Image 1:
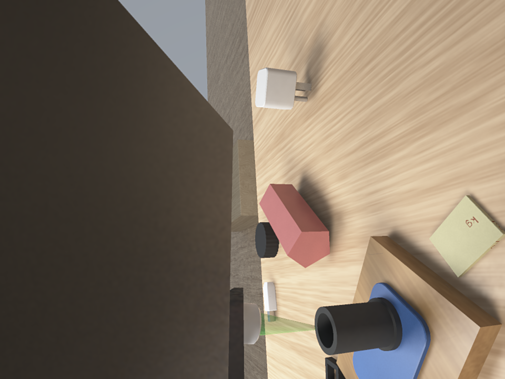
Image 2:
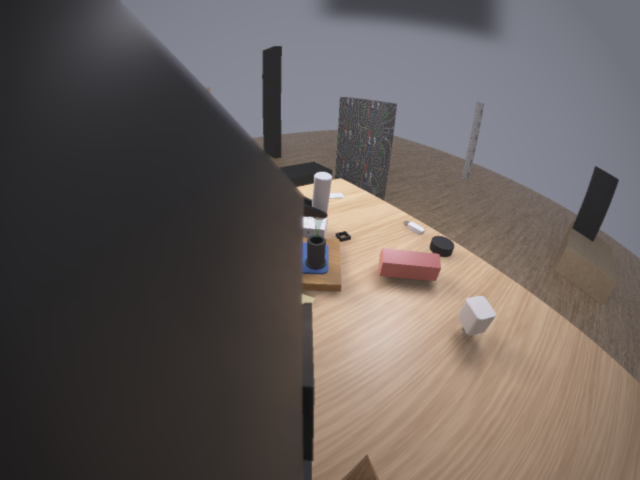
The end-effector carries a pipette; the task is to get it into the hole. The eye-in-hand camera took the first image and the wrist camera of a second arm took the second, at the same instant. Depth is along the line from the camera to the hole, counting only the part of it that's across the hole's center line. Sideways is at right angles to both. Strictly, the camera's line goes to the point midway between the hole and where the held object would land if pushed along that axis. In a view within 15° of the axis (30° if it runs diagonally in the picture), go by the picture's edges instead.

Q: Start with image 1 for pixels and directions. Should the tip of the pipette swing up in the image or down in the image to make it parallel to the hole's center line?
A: Up
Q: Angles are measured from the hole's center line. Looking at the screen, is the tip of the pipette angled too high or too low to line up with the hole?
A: Too low
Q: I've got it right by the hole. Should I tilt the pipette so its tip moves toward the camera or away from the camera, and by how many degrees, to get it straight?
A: Tip toward the camera, 4°
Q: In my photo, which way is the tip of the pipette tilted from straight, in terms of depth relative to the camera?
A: Away from the camera
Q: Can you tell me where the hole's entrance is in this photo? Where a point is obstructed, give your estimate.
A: [325, 330]
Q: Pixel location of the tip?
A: [314, 327]
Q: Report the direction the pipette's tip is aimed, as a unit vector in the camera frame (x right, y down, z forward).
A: [0.94, 0.18, 0.29]
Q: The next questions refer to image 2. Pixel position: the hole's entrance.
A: [316, 240]
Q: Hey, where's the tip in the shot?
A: [316, 236]
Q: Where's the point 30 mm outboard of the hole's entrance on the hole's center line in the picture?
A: [317, 219]
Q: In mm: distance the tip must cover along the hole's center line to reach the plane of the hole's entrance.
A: 6.6 mm
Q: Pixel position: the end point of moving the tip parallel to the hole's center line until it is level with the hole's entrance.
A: [316, 241]
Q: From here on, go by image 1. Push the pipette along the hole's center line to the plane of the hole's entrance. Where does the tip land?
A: [325, 326]
